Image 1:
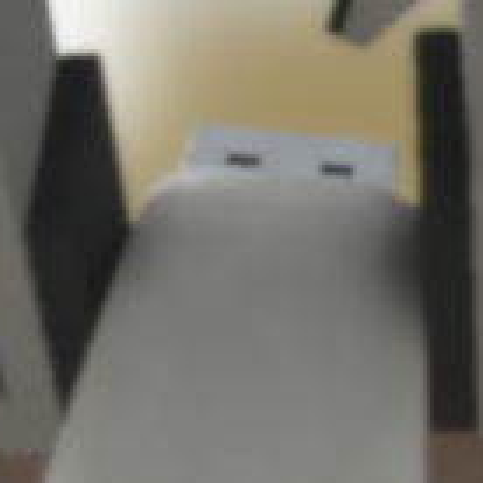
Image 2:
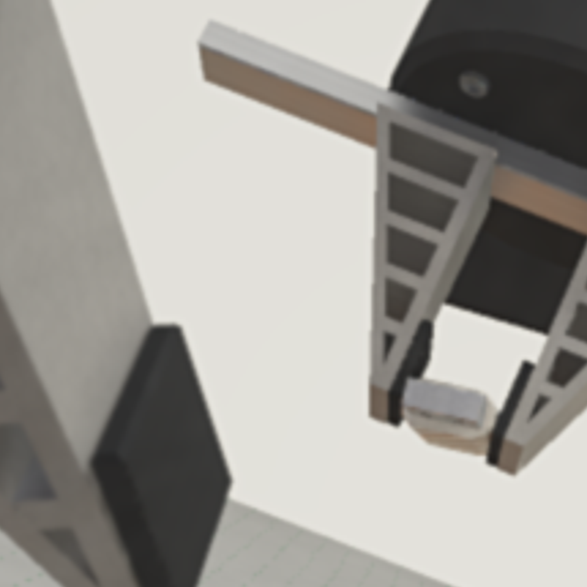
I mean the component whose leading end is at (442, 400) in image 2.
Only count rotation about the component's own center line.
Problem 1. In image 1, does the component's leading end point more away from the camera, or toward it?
Away
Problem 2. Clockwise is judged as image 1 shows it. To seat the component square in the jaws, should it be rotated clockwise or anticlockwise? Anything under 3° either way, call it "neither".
Anticlockwise
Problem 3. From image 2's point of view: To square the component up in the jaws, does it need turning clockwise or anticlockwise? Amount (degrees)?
10° clockwise
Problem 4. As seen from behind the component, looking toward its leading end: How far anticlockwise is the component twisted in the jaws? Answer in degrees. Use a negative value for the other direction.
-10
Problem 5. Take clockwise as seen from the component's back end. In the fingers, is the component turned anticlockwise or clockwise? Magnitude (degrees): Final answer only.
10° clockwise
